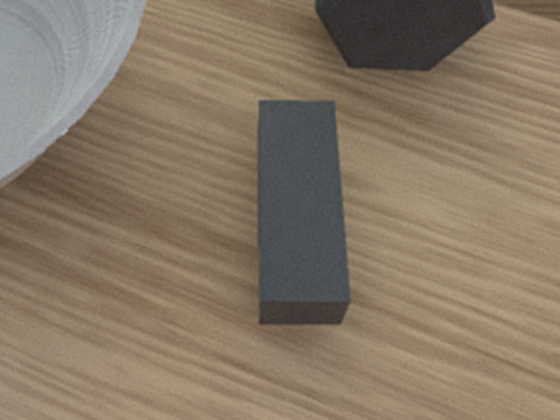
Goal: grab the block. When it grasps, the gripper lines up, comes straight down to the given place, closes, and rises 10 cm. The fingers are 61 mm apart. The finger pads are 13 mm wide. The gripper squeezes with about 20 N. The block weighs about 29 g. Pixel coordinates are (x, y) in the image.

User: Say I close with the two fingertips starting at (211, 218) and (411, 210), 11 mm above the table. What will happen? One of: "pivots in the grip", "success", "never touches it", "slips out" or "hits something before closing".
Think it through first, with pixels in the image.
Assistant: Way in: clear.
The fingers overlap it by 9 mm from their tips.
Width at the pads: 23 mm
Once gripped, the pads press on it head-on.
Weight: about 29 g
Center of mass: (298, 208), 3 mm horizontally from the middle of where it's gripped
The pads can hold that.
Answer: success
